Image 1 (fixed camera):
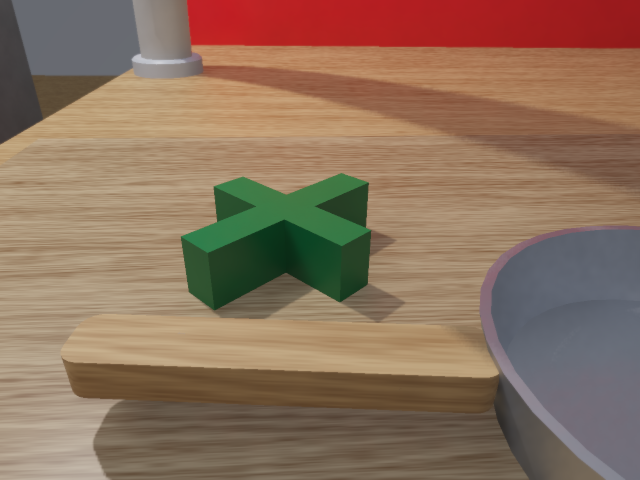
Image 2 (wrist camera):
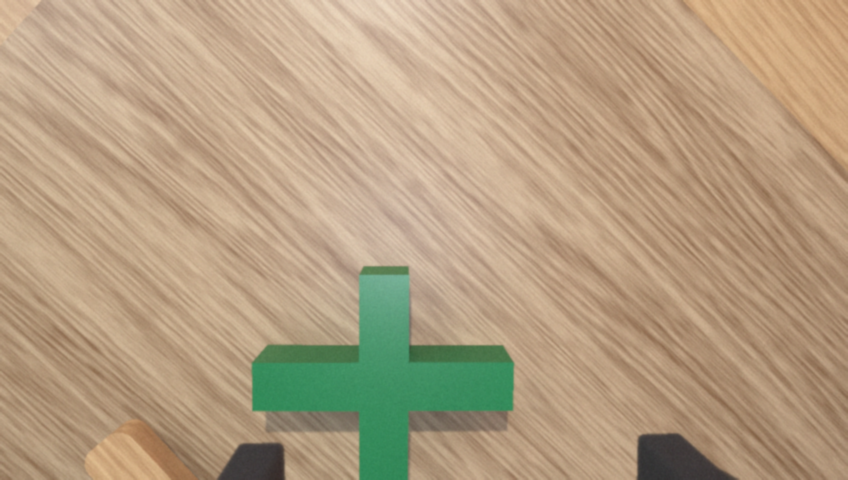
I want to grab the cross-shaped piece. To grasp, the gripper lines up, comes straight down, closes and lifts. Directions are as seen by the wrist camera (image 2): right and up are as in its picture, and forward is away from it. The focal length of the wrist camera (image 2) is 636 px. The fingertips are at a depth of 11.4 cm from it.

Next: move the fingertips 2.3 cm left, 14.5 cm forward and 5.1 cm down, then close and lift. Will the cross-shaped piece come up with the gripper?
Yes.
